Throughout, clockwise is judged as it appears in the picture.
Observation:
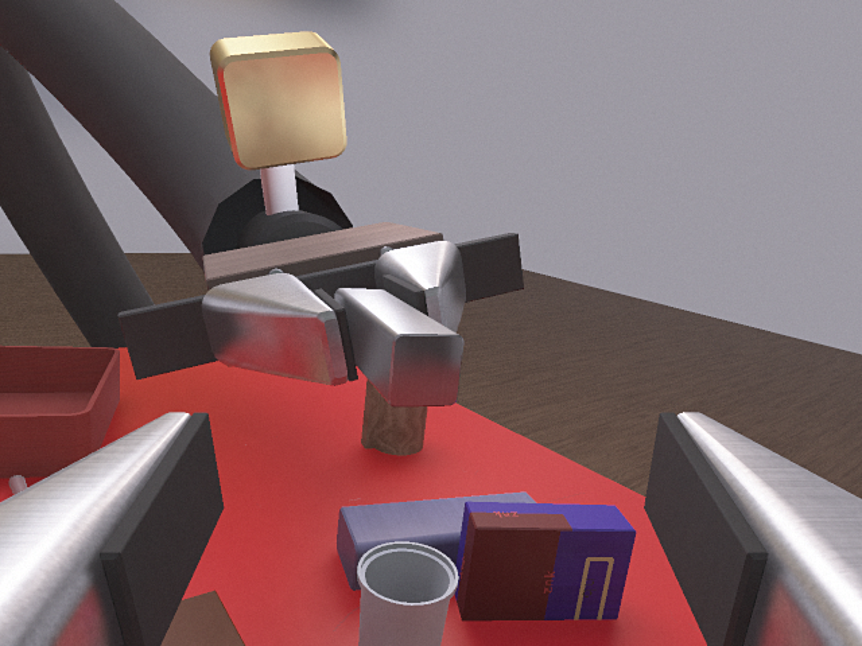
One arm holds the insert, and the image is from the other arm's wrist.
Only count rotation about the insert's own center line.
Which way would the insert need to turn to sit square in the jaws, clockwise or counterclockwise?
Counterclockwise
